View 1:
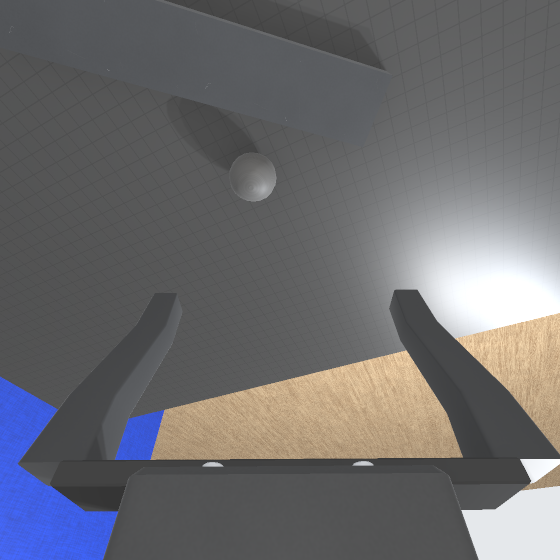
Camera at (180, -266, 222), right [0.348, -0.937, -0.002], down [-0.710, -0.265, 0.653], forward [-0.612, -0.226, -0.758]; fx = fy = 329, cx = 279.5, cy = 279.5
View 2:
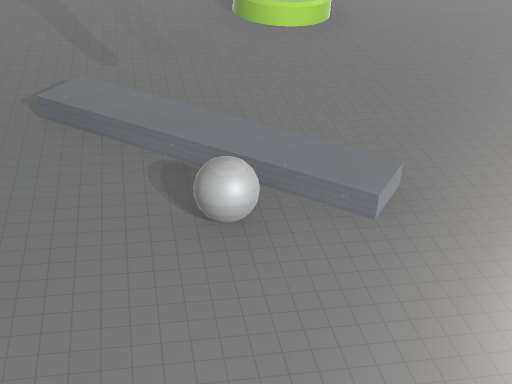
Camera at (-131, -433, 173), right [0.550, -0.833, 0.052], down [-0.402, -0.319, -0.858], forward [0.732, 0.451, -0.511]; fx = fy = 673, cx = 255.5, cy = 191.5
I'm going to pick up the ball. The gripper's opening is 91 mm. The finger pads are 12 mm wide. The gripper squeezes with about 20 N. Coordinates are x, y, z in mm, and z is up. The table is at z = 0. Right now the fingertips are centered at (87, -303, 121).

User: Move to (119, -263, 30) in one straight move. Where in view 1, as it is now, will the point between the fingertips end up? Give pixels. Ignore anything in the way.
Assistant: (236, 129)

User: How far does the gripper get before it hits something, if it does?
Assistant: All the way

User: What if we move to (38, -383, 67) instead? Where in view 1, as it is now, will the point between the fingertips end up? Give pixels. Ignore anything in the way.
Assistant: (366, 323)

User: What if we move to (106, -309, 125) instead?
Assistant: (316, 281)

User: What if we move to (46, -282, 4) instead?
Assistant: (239, 223)

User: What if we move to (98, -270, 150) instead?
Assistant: (202, 316)
